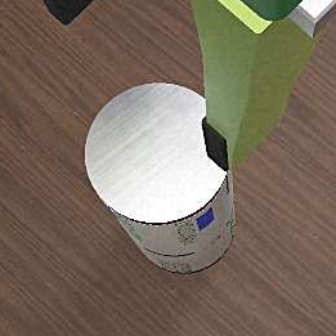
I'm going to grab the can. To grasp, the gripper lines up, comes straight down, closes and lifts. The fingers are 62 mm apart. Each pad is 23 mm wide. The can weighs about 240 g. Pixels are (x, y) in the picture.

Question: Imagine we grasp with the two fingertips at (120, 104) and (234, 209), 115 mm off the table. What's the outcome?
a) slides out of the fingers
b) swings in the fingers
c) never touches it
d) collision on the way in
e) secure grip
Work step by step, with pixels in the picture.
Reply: Way in: clear.
The fingers overlap it by 19 mm from their tips.
Width at the pads: 52 mm
Once gripped, the pads press on it head-on.
Weight: about 240 g
Center of mass: (173, 194), 6 mm horizontally from the middle of where it's gripped
The pads can hold that.
Answer: e
